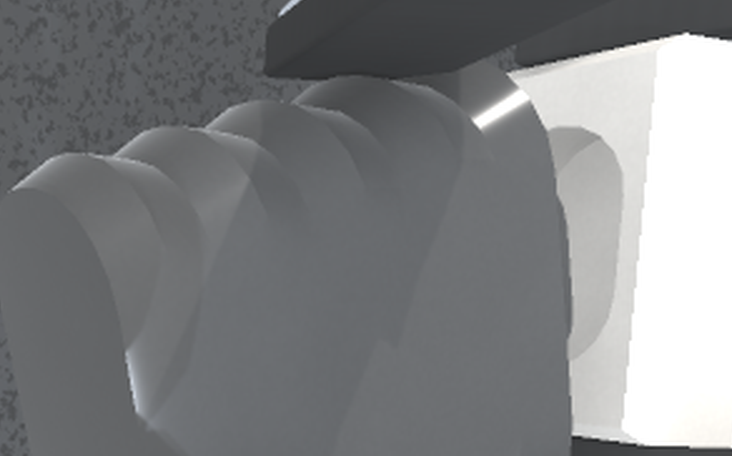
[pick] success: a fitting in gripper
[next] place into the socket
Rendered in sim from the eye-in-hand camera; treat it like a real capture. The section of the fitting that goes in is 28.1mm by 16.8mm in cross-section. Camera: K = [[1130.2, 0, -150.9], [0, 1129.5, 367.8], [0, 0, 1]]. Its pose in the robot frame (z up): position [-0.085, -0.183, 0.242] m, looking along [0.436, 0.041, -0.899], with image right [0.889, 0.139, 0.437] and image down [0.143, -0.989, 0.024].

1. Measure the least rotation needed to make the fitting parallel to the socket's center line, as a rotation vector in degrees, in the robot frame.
[3, 2, -19]

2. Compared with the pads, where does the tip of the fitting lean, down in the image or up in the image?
Up

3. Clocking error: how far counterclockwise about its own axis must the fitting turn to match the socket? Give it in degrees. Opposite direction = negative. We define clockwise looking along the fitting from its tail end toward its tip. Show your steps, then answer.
Across its tip, its midline runs from (506,162) to (522,360)
Matched to the socket, that would run from (495,163) to (533,362)
So it's rolled about 7° clockwise
Final answer: 7

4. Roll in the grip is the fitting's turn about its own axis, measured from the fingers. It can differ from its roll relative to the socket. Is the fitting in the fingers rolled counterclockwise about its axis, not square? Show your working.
Across its tip, its midline runs from (506,162) to (522,360)
Square in the fingers, that would run from (495,163) to (533,362)
So it's rolled about 7° clockwise
Final answer: No

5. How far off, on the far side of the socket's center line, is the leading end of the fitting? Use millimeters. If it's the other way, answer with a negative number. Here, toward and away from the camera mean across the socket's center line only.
0.2

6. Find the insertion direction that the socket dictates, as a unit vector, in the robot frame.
[0.98, 0.10, 0.17]

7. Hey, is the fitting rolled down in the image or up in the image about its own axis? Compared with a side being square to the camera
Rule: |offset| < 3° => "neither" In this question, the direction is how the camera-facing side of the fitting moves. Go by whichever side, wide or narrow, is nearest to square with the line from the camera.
Down

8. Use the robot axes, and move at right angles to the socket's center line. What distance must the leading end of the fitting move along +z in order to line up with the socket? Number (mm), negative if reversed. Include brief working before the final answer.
Move down in the image ≈ -2.3 mm, along [0.13, -0.98, -0.15]
Move farther from the camera ≈ -0.2 mm, along [0.15, 0.17, -0.97]
z: -2.3 × -0.15 + -0.2 × -0.97 = 0.5 mm
Final answer: 0.5

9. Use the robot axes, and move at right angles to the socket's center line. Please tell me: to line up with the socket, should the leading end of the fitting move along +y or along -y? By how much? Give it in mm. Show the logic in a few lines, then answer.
Move down in the image ≈ -2.3 mm, along [0.13, -0.98, -0.15]
Move farther from the camera ≈ -0.2 mm, along [0.15, 0.17, -0.97]
y: -2.3 × -0.98 + -0.2 × 0.17 = 2.2 mm
Final answer: 2.2 mm +y

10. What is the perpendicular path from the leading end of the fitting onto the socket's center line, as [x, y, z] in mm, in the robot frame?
[-0.3, 2.3, 0.5]

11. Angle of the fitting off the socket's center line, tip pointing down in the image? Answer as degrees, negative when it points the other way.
-20

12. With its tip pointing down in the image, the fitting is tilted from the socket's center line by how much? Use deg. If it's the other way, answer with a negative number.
-20

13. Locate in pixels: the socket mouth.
(547,248)

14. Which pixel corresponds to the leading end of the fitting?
(514,263)

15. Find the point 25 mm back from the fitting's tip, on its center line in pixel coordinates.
(354,319)

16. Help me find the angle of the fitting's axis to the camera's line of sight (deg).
46

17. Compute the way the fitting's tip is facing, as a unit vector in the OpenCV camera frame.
[0.93, -0.29, 0.24]

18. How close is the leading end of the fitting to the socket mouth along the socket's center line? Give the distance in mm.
4.6 mm

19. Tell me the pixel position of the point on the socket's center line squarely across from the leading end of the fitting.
(518,245)

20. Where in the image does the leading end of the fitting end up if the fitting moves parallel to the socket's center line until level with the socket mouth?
(542,266)

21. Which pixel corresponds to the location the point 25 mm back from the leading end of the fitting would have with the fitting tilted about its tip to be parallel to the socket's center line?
(351,249)
